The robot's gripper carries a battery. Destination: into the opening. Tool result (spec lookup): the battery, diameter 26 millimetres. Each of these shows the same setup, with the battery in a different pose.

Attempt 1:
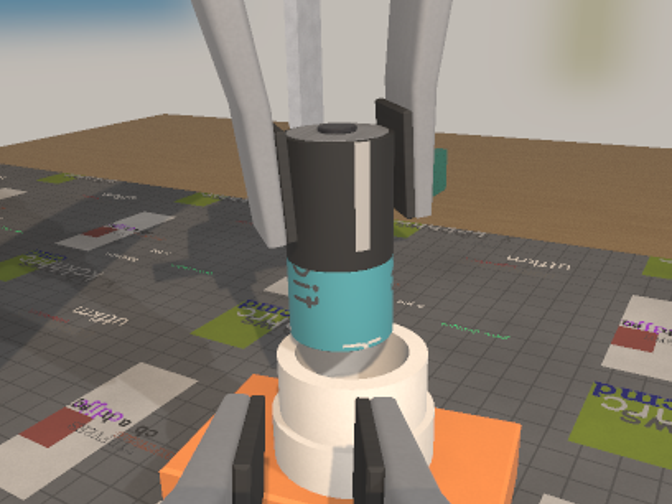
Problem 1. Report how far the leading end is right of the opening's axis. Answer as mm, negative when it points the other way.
-3
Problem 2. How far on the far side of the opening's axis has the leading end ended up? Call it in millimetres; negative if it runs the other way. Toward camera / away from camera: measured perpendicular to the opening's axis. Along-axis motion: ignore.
6
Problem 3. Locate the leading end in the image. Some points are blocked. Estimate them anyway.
(341, 328)
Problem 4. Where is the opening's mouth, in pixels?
(351, 350)
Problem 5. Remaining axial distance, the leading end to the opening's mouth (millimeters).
3 mm

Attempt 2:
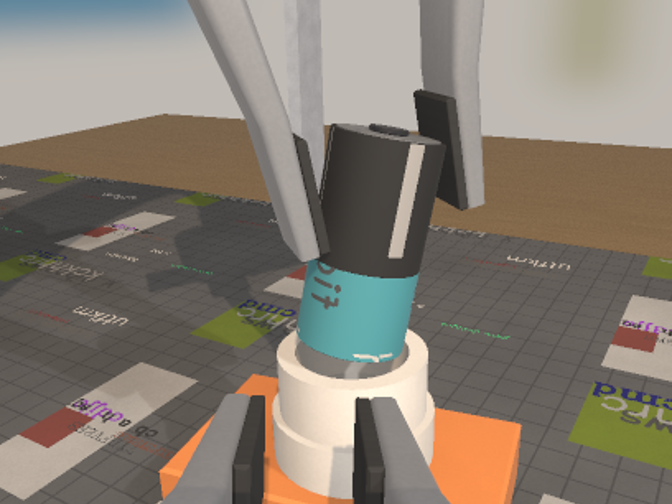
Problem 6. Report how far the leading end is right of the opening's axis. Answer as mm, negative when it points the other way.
-1
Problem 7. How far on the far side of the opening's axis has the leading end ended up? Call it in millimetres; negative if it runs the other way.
-2
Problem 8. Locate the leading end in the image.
(349, 339)
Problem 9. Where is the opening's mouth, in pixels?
(351, 350)
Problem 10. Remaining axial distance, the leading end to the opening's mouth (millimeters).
4 mm

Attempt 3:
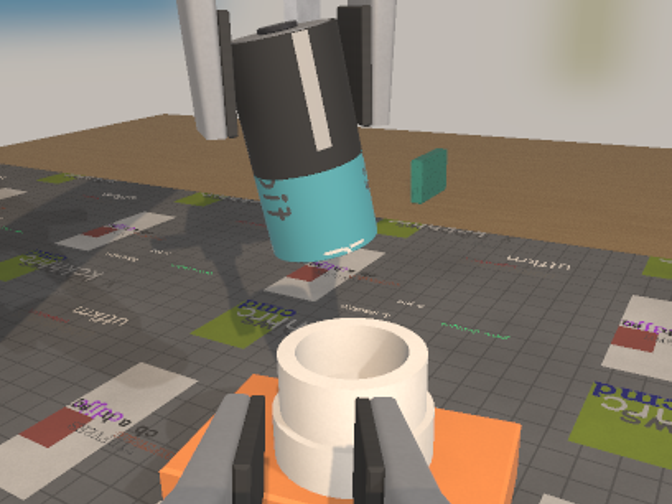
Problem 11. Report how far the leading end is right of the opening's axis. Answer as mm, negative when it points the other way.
-6
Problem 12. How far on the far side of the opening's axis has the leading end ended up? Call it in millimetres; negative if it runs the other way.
8
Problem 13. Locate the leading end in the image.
(325, 240)
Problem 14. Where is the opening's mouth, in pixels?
(351, 350)
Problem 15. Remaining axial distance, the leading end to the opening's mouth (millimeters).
26 mm

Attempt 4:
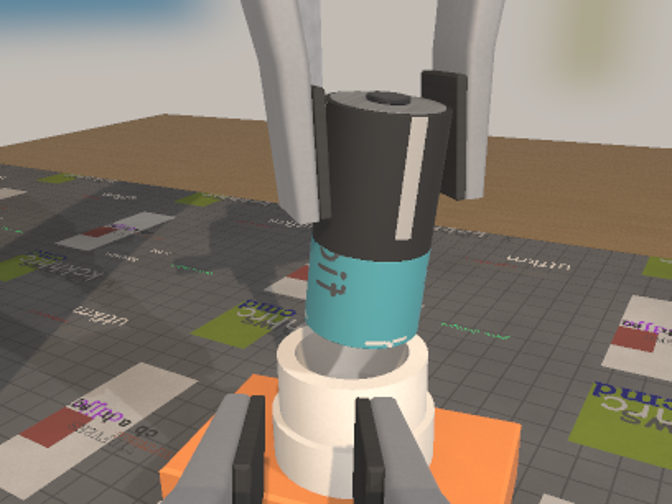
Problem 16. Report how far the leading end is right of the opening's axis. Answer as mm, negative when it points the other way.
2
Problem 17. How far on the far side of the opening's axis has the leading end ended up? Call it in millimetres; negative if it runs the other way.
-8
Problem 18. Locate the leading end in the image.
(360, 321)
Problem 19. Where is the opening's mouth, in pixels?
(351, 350)
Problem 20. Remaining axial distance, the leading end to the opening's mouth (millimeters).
12 mm

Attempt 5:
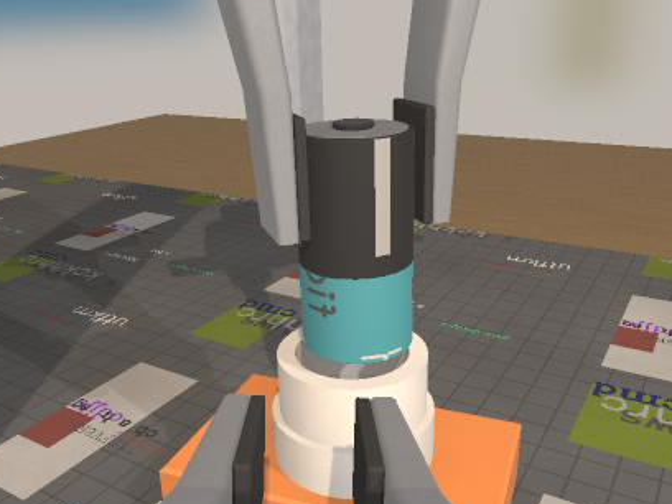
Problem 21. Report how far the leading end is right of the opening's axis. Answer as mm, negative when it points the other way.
1
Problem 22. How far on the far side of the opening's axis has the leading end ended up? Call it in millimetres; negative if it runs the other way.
-4
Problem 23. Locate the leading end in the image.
(357, 338)
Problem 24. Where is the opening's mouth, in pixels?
(351, 350)
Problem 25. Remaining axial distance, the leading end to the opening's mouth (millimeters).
5 mm
